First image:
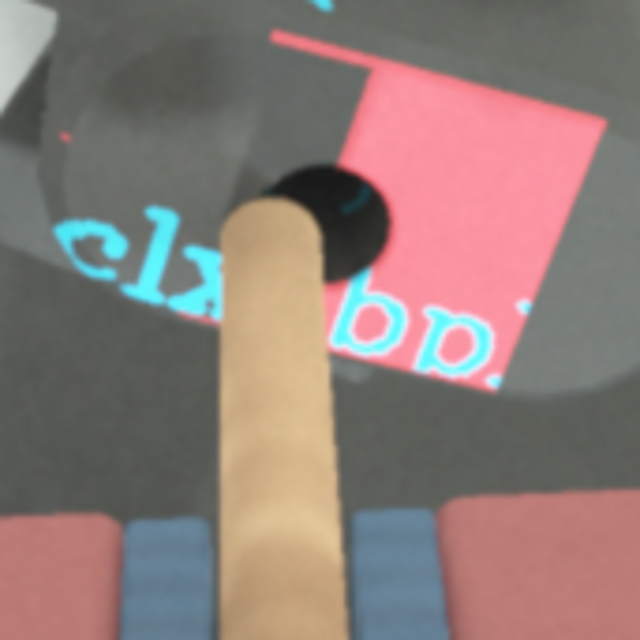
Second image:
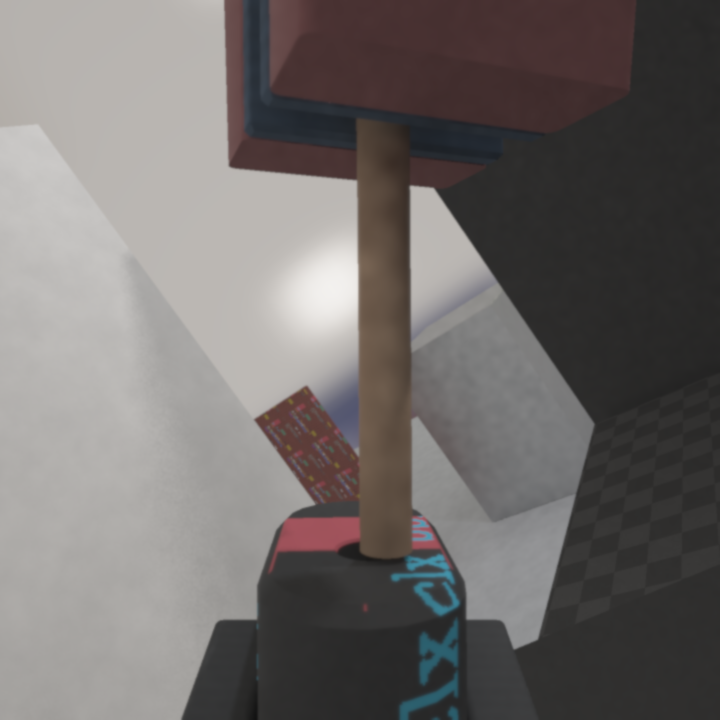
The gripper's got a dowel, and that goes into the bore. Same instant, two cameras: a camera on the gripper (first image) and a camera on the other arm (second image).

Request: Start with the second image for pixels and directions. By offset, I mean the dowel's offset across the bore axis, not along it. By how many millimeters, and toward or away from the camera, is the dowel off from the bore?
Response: 2.0 mm toward the camera.
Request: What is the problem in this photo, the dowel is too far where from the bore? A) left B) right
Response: B
